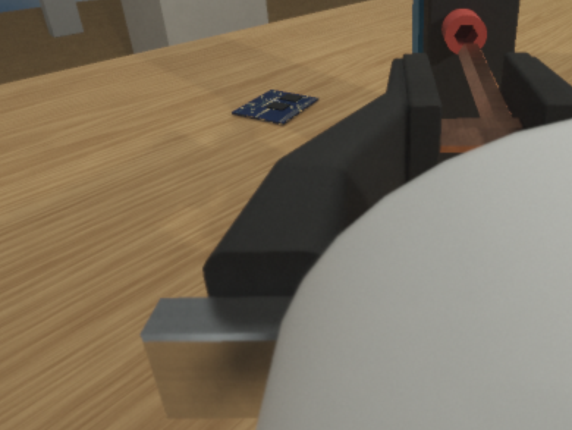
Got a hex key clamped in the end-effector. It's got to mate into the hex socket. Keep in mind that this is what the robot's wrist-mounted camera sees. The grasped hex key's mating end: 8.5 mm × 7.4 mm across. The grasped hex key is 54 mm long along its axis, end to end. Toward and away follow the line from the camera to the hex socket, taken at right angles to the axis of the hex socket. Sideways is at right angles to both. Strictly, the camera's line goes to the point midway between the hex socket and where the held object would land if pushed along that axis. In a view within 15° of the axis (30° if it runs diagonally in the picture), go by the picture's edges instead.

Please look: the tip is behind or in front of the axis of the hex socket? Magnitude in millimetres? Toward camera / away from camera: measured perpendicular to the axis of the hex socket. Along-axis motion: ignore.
3.4 mm behind
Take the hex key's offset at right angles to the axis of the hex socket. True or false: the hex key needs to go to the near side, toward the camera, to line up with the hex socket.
True
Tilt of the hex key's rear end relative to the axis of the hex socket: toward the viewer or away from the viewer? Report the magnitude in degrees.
6° away
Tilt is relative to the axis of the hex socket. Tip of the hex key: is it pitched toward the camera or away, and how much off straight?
Toward, 6°
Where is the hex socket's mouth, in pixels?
[466, 35]
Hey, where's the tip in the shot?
[469, 52]
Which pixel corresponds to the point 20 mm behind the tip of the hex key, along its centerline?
[480, 79]
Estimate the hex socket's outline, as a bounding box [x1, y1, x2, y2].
[454, 25, 477, 45]
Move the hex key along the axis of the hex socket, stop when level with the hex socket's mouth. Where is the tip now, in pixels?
[466, 46]
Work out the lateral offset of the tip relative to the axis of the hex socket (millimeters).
3.9
